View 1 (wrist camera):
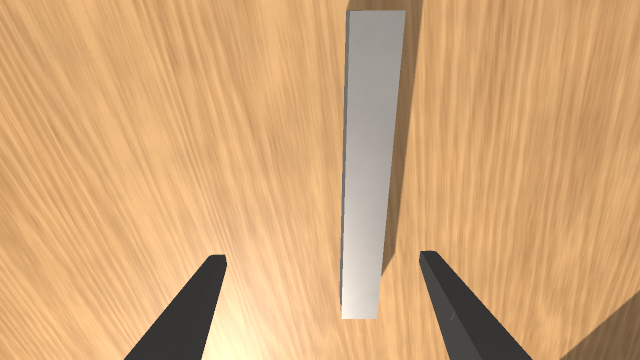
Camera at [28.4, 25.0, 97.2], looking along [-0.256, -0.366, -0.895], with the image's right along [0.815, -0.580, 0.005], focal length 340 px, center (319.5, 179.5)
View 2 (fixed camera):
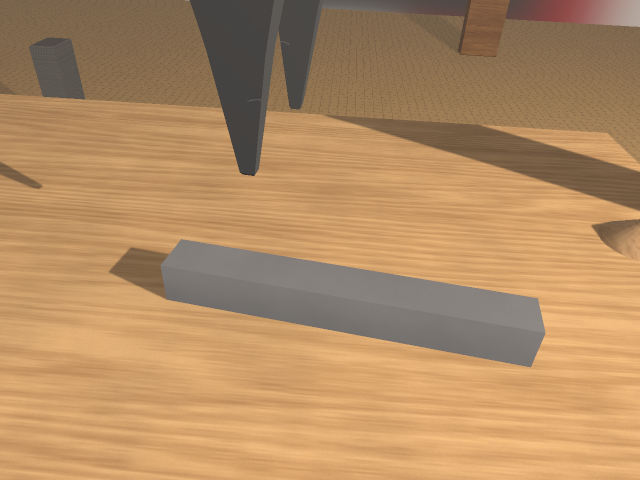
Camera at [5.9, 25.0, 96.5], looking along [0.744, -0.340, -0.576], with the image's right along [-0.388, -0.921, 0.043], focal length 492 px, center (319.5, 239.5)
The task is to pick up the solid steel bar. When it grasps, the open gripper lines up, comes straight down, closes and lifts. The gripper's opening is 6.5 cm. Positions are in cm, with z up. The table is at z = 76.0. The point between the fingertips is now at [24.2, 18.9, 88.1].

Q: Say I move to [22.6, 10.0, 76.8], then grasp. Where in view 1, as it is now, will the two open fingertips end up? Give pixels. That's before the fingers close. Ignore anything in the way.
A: [329, 246] and [417, 245]

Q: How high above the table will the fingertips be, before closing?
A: 0.8 cm

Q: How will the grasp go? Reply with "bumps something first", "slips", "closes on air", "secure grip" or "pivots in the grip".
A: pivots in the grip

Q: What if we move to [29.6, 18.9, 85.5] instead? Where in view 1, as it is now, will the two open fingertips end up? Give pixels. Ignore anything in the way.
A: [352, 144] and [531, 141]

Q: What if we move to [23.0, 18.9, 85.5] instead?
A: [219, 231] and [376, 228]
